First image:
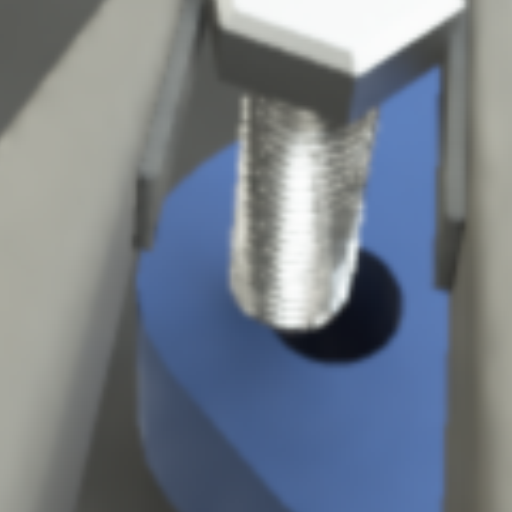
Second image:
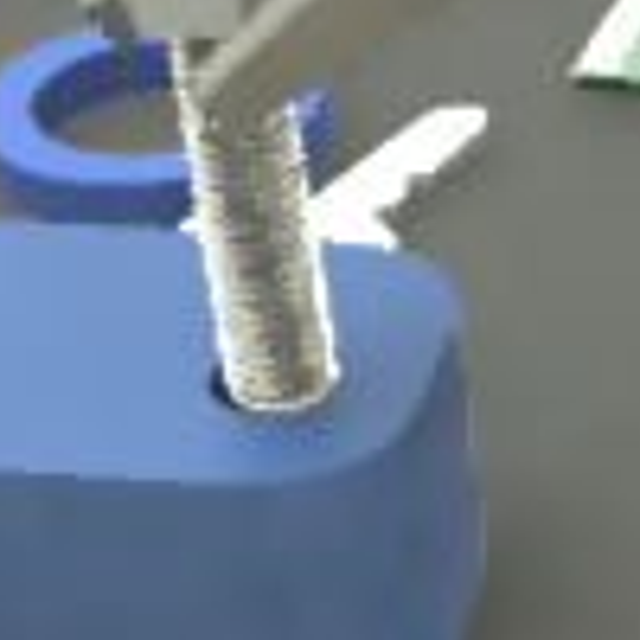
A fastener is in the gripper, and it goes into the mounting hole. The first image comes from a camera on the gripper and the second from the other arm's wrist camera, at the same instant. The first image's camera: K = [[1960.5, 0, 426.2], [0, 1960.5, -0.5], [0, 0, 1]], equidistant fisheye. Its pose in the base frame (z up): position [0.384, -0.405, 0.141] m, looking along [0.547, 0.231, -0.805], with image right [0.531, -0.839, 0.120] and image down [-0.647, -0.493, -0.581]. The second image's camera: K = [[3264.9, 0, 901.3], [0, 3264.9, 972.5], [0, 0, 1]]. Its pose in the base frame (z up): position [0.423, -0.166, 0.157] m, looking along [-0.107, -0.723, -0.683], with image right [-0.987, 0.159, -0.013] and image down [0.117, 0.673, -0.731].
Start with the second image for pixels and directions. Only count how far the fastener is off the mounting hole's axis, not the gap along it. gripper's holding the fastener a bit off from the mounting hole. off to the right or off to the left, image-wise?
to the right
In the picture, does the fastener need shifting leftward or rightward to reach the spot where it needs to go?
It needs shifting leftward.
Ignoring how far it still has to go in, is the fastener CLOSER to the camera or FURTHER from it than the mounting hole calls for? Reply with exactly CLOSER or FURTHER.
CLOSER
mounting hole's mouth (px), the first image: (334, 301)
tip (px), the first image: (288, 280)
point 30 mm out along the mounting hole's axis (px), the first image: (378, 52)
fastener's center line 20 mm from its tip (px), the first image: (309, 122)
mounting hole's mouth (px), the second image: (270, 379)
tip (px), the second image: (283, 385)
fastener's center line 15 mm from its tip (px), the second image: (253, 204)
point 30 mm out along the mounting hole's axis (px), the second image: (207, 5)
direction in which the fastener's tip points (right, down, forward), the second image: [0.01, 0.73, 0.68]
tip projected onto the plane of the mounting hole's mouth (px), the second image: (286, 400)
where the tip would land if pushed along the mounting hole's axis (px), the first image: (287, 289)
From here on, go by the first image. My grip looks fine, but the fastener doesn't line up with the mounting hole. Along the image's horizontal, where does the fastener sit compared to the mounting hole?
To the left of it.
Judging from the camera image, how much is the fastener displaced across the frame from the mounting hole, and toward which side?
3.2 mm toward the left
